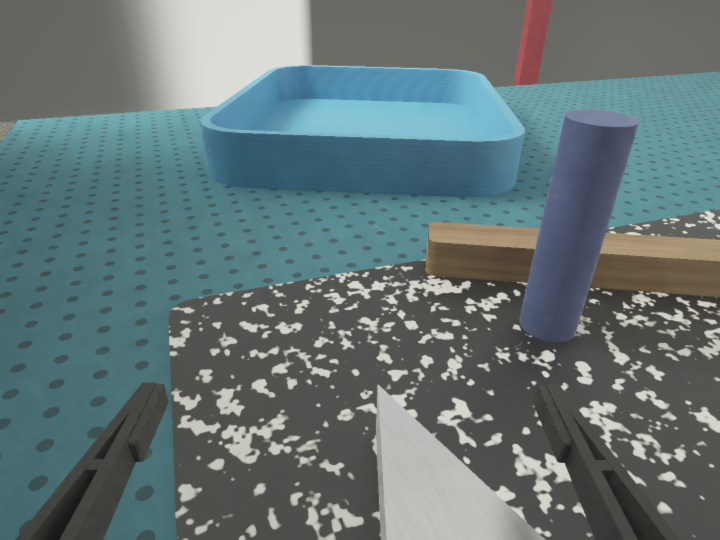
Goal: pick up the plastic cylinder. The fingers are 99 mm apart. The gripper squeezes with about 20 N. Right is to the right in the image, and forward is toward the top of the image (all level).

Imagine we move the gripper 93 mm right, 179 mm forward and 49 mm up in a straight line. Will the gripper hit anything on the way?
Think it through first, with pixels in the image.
Path of the gripper's tip: (351, 393) to (532, 80)
Height above the table: 48 mm to 98 mm
After 95 mm, a finger hits the plastic cylinder at (596, 191).
Answer: Yes
